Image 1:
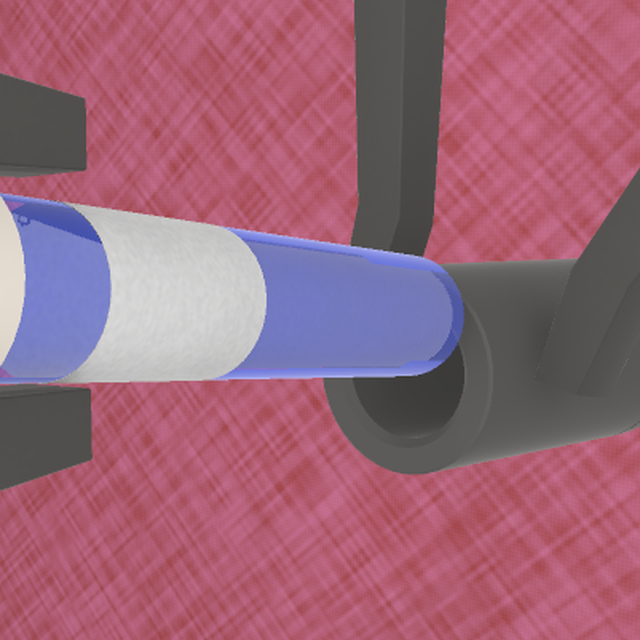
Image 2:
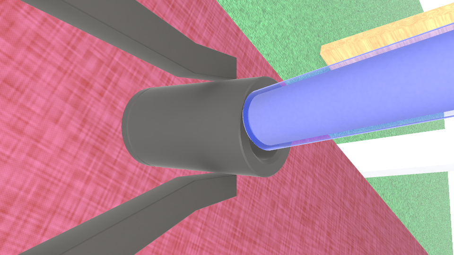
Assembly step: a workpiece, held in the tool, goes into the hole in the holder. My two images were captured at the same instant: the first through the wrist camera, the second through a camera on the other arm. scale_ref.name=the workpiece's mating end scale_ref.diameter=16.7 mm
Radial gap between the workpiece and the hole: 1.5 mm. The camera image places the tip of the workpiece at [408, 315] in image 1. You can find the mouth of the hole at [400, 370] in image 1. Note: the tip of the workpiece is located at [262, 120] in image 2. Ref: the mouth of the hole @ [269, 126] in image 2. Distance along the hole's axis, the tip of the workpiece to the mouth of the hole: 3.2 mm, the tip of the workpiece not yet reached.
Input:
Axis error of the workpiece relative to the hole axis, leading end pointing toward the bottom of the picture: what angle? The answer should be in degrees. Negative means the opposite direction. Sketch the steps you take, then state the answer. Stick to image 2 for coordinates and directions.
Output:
Leading end at [262, 120]
30 mm back along its center line: [366, 93]
If it were straight, that would be at [375, 119]
The difference has a component of 25.3 px toward the top of the picture
At about 4.58 px/mm, that's 25.3 / 4.58 = 5.5 mm
Its back end leans asin(5.5 / 30) = 11° that way, so its leading end points toward the bottom of the picture
=> 11
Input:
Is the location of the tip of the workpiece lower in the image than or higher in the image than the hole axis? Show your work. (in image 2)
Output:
Leading end at [262, 120], hole at [269, 126]
Gap along the axis ≈ 3.2 mm
Pushed straight in, it lands at [252, 120]
Its miss has a component of 6.2 px toward the top of the picture
Scale that way ≈ 3.48 px/mm
Offset = 6.2 / 3.48 = 1.8 mm
=> higher
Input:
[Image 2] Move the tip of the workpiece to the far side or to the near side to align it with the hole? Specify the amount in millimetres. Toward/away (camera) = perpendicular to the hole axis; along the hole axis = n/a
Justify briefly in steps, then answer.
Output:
Image 2: leading end at [262, 120], hole at [269, 126]
Image 1: leading end at [408, 315], hole at [400, 370]
Let g be the gap along the axis, d the offset away from image 2's camera, and s the offset downward in image 2
s ≈ -1.8 mm
In image 2 it looks -2.0 mm out along the axis: 0.85 g + 0.53 d + 0.01 s = -2.0
In image 1 it looks -7.3 mm across the axis (down is positive): 0.91 d - 0.41 s = -7.3
Solving: g = 3.2 mm, d = -8.8 mm
=> 8.8 mm to the far side
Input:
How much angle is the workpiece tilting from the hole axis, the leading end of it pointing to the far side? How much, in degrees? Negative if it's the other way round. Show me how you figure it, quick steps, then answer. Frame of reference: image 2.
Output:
If it were straight, the workpiece would be seen about 57° from end-on
It's seen about 50° from end-on
Its back end leans 57 - 50 = 7° to the near side, so its leading end points to the far side
=> 7
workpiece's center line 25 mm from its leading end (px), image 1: [320, 309]
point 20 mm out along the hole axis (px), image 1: [305, 381]
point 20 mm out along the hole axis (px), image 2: [334, 126]
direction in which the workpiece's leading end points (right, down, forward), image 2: [-0.68, 0.18, 0.71]
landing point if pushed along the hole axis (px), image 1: [423, 314]
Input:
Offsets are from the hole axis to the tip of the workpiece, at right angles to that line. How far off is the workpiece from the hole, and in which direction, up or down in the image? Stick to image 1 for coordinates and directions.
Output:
7.5 mm up
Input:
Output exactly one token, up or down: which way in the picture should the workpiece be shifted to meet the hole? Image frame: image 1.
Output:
down
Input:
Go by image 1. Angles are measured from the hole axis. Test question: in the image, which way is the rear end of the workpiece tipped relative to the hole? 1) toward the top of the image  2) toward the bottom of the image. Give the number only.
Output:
1
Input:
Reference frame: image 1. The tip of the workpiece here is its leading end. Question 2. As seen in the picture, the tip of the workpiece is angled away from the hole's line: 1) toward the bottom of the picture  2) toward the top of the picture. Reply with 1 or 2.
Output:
1
